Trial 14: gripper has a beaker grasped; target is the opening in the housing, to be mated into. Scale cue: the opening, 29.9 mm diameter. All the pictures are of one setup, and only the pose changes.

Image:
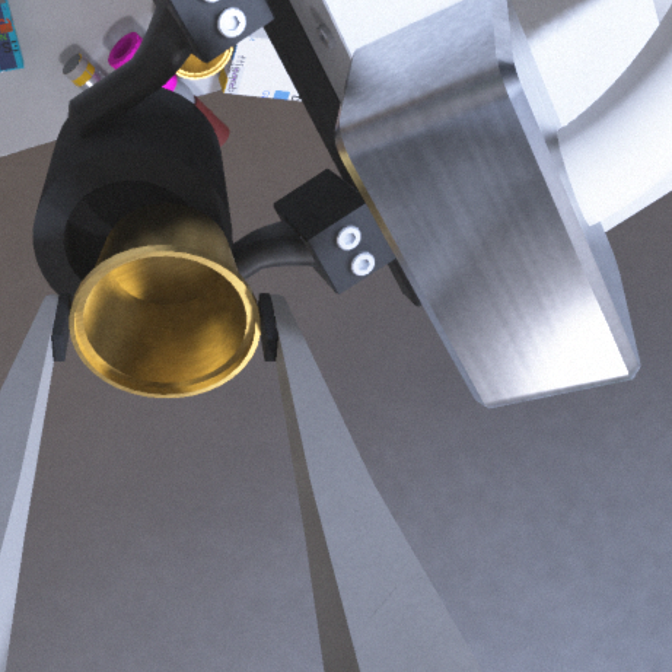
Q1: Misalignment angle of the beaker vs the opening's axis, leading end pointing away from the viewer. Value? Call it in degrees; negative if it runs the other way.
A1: -5
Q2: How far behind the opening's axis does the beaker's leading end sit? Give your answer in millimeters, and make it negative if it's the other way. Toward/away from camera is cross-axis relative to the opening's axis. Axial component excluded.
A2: +2.0
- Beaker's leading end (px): (166, 256)
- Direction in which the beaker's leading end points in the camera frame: [0.02, -0.60, 0.80]

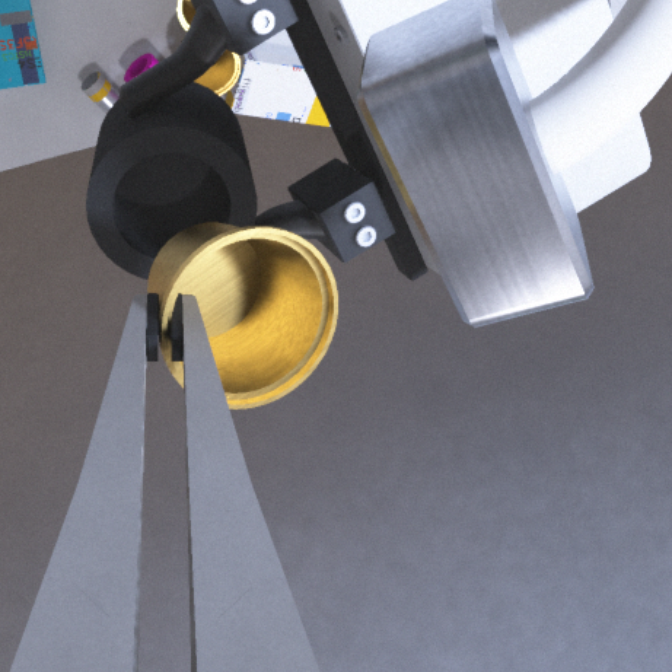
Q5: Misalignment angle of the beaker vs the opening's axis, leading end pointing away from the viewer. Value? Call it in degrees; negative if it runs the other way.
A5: +10
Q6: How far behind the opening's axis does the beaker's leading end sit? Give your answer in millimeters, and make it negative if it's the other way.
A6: +2.3
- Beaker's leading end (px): (206, 282)
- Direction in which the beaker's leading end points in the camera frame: [-0.32, -0.30, 0.90]

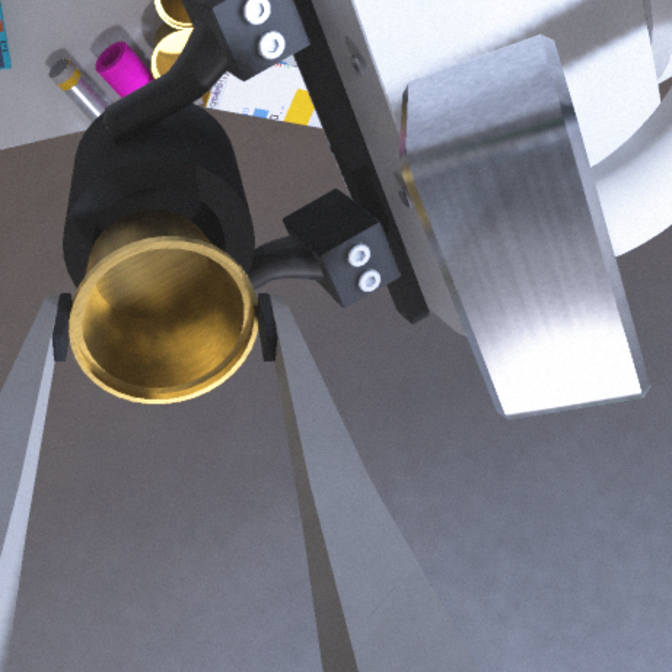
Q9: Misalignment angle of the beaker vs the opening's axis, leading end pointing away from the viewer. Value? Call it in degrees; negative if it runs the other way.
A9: +2
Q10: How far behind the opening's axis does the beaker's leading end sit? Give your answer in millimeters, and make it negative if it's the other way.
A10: +0.1
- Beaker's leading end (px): (150, 266)
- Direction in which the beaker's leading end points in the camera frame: [-0.13, -0.49, 0.86]
